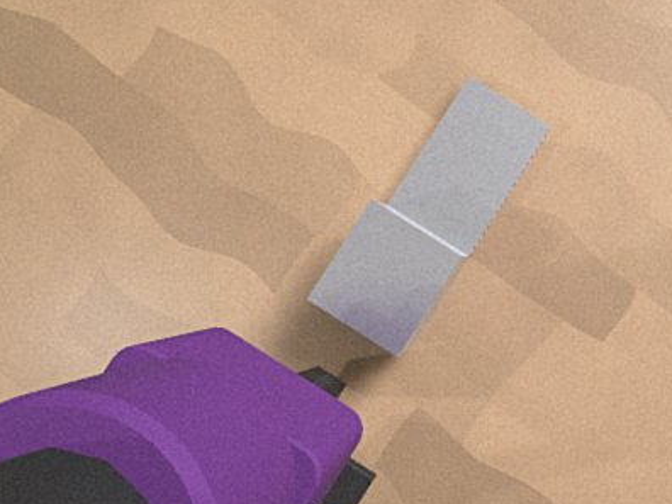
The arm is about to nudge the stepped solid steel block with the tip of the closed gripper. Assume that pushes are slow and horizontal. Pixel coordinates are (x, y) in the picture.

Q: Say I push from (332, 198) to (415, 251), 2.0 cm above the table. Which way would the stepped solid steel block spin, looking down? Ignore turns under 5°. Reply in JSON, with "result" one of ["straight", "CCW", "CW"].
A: {"result": "straight"}
